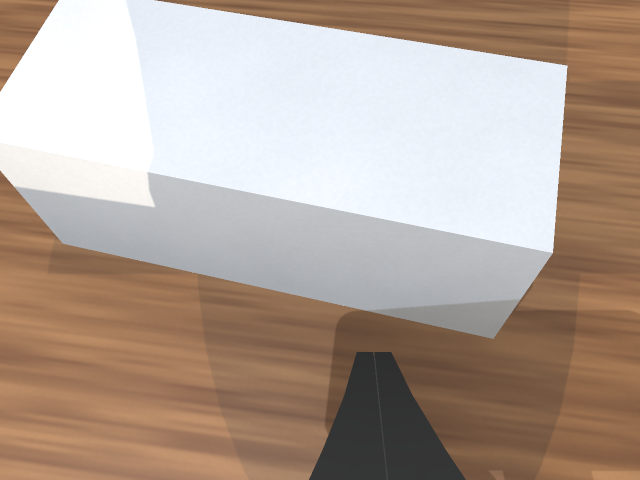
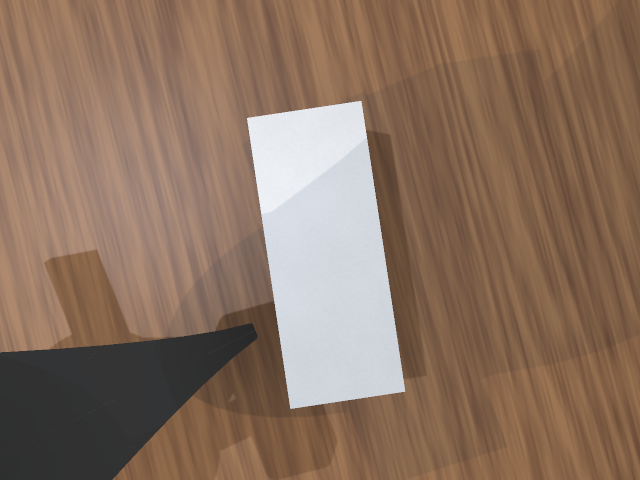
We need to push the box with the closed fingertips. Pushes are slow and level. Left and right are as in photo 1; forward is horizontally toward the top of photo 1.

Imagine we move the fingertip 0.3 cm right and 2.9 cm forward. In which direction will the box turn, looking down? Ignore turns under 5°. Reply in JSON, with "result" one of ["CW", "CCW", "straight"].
{"result": "CCW"}
